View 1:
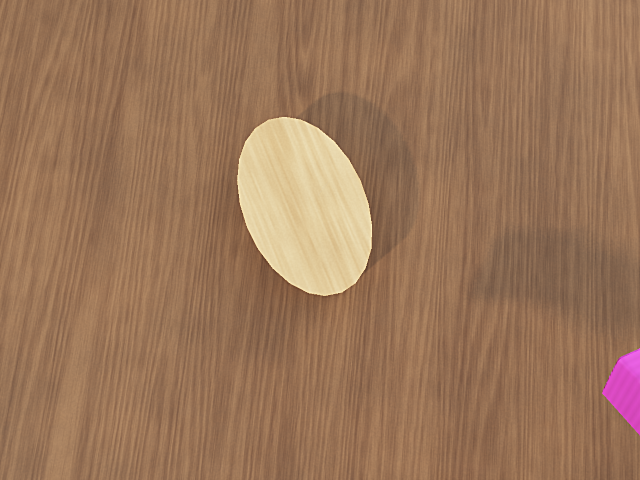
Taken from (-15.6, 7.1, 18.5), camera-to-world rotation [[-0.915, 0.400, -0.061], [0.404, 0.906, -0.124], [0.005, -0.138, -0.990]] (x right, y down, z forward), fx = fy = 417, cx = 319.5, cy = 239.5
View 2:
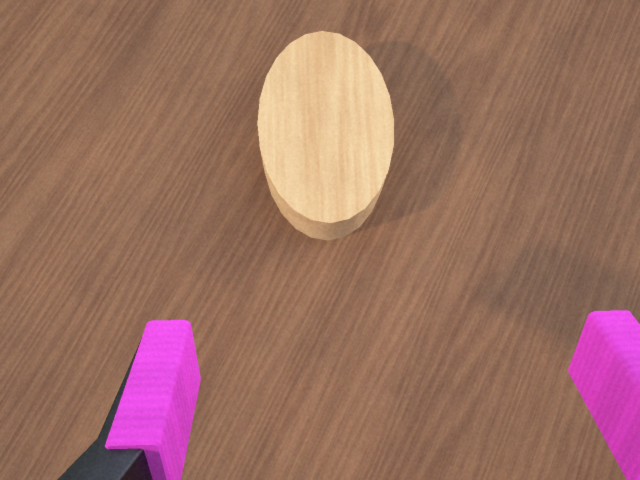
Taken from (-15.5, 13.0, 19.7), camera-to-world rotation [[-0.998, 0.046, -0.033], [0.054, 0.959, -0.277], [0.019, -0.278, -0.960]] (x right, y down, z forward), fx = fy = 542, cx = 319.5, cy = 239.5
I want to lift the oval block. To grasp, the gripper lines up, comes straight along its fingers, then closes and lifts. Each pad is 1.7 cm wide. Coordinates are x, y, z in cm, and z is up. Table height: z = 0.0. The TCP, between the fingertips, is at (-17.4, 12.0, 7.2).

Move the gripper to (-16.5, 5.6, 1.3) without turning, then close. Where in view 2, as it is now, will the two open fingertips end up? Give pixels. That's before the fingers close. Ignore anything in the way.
(205, 187) and (443, 184)

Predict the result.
It's held firmly, and lifts cleanly.
